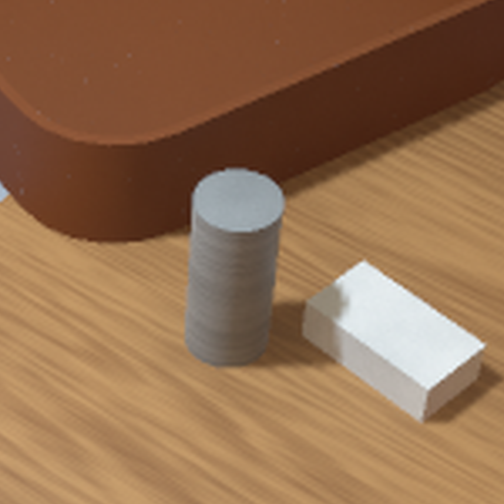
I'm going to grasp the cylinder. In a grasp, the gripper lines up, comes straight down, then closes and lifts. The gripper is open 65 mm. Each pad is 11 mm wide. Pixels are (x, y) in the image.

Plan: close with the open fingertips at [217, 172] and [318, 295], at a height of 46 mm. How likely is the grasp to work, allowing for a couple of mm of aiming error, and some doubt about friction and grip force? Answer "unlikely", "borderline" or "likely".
borderline
